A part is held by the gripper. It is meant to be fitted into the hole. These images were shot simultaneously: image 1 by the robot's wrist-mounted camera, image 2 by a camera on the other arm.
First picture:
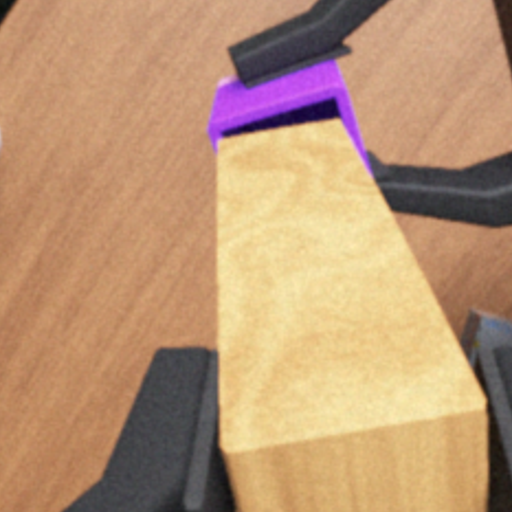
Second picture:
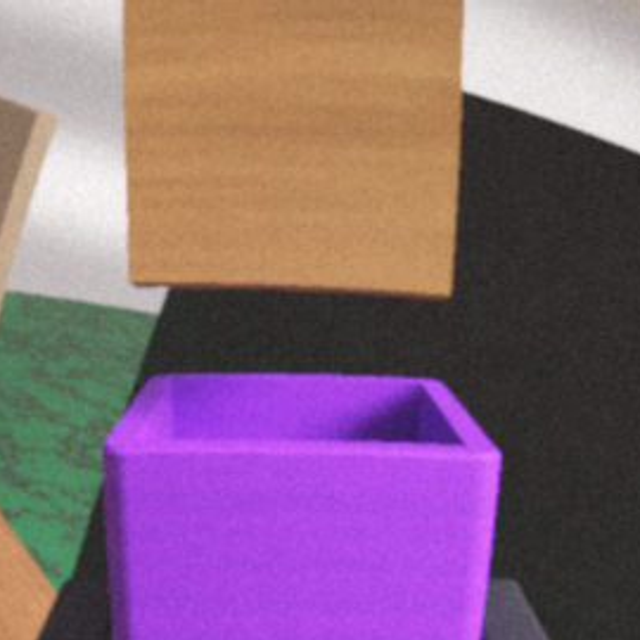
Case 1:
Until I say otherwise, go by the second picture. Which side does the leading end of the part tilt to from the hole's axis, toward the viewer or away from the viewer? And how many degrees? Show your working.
Leading end at [306, 271]
20 mm back along its center line: [309, 60]
If it were straight, that would be at [308, 62]
The difference has a component of 1.9 px toward the viewer
At about 1.65 px/mm, that's 1.9 / 1.65 = 1.2 mm
Its tail end leans asin(1.2 / 20) = 3° that way, so its leading end points away from the viewer
=> away, 3°
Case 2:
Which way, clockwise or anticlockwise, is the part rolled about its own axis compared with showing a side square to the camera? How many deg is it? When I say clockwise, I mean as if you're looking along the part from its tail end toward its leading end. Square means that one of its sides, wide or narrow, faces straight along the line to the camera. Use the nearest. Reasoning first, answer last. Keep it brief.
Across its leading end, its midline runs from [175, 268] to [441, 280]
Square to the camera, that would run from [171, 270] to [440, 278]
So it's rolled about 7° clockwise
=> clockwise, 7°
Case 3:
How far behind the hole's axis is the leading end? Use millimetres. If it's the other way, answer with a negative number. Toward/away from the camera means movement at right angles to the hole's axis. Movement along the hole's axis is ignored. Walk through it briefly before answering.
The second picture: leading end at [306, 271], hole at [298, 405]
The first picture: leading end at [287, 185], hole at [295, 166]
Let g be the gap along the axis, d the offset away from the second picture's camera, and s the offset to the right in the second picture
s ≈ 0.5 mm
In the second picture it looks 12.7 mm out along the axis: 0.98 g + 0.21 d = 12.7
In the first picture it looks -2.0 mm across the axis (right is positive): -0.98 d - 0.18 s = -2.0
Solving: g = 12.5 mm, d = 1.9 mm
=> 1.9
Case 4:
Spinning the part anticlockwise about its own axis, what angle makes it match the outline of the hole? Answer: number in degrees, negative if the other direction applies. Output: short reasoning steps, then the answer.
Across its leading end, its midline runs from [175, 268] to [441, 280]
Matched to the hole, that would run from [171, 271] to [439, 277]
So it's rolled about 8° clockwise
=> 8
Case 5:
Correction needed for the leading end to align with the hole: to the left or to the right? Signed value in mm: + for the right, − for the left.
-0.5
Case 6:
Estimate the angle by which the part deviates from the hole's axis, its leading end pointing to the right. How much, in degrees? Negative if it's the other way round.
0
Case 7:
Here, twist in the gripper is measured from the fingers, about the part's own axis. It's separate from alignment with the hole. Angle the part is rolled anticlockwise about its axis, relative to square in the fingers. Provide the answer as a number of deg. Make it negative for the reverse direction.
8
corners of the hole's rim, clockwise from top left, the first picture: [219, 131], [335, 95], [367, 202], [257, 234]
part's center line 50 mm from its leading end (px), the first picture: [311, 281]
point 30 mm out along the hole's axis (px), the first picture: [299, 214]
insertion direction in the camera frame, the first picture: [-0.05, -0.62, 0.78]
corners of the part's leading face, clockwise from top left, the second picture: [136, 287], [204, 254], [440, 265], [443, 299]
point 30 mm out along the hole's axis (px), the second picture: [303, 85]
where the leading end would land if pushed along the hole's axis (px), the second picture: [303, 401]
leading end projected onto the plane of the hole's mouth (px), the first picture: [286, 167]
